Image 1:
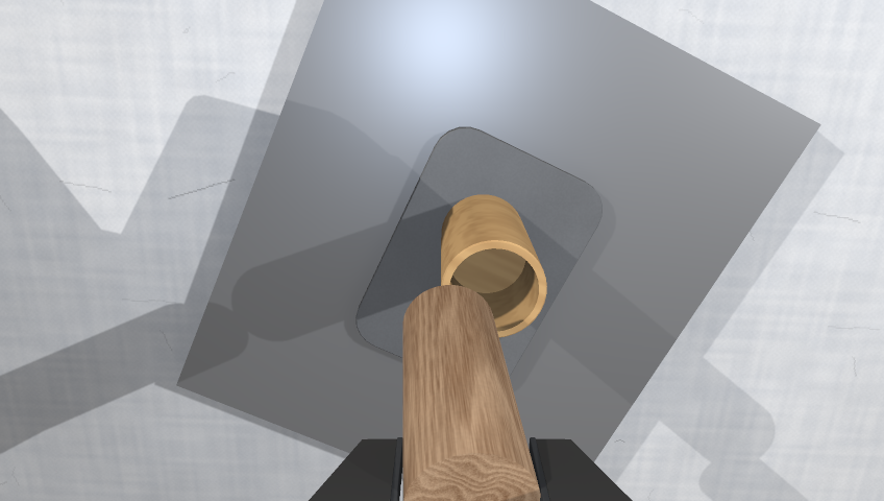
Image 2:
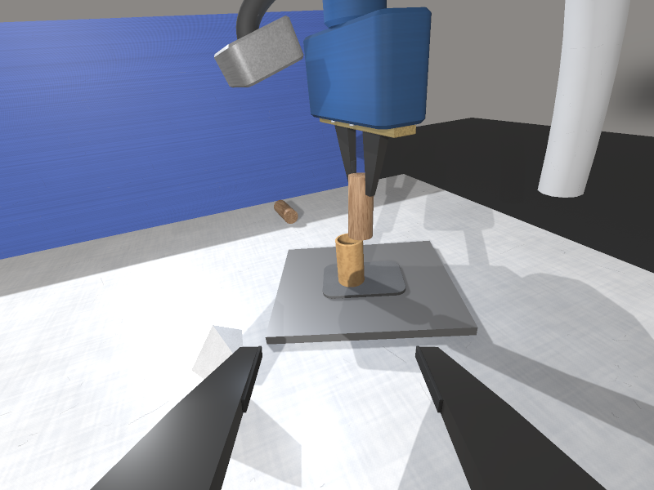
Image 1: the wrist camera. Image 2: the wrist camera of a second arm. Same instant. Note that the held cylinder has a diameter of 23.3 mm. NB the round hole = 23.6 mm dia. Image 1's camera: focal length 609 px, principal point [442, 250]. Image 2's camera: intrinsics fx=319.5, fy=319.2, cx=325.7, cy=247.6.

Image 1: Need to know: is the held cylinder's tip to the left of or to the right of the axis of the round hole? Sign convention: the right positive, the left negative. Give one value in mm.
-12.7

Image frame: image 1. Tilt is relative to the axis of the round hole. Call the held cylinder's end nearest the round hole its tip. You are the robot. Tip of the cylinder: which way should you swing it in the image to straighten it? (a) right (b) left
a

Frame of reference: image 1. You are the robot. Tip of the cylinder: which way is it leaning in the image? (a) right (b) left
b

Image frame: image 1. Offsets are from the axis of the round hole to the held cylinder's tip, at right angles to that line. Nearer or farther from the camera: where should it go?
nearer

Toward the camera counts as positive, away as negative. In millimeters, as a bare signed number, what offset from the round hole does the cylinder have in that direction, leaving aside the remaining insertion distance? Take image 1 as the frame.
-5.2

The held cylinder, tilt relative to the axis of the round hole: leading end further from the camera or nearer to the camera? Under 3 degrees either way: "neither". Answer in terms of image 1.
Nearer

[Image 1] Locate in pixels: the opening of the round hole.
[494, 291]

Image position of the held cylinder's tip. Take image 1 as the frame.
[448, 325]

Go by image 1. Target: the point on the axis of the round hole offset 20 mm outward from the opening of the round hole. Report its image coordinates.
[501, 325]

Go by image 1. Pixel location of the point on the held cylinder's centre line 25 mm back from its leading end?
[456, 385]

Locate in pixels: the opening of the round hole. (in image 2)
[349, 239]

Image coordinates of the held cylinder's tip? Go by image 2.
[360, 235]

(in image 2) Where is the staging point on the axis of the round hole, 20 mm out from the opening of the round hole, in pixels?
[347, 220]

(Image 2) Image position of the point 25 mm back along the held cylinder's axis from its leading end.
[360, 211]

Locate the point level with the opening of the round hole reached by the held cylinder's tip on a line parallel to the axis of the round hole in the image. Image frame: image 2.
[360, 242]

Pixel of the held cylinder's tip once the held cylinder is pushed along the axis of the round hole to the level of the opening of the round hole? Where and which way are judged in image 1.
[448, 314]
